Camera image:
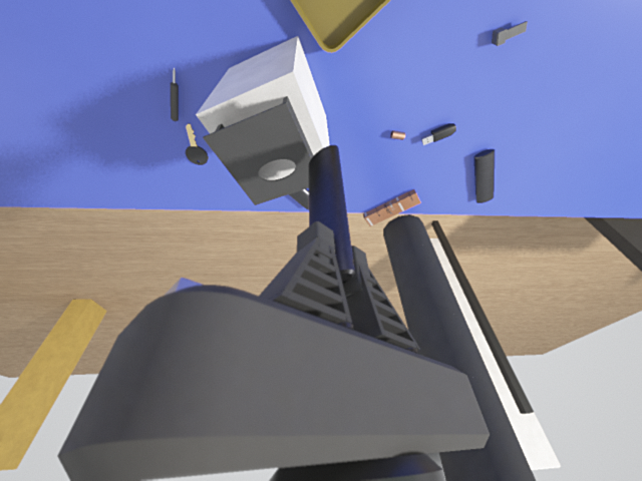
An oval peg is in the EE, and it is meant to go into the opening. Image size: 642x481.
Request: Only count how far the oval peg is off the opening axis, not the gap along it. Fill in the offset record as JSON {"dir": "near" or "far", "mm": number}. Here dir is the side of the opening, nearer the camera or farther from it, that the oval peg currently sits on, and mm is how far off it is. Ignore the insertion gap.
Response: {"dir": "near", "mm": 19.3}

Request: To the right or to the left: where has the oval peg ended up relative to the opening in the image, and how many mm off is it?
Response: To the right, 29.6 mm

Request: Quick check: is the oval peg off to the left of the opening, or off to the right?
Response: It's off to the right.

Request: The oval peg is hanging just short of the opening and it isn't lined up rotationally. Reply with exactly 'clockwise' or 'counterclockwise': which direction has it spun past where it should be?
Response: counterclockwise

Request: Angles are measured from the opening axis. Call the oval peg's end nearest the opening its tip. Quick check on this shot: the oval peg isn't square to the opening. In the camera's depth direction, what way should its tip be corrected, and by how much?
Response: Away from the camera, 6°

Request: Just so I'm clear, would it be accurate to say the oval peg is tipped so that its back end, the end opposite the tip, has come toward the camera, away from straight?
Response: No
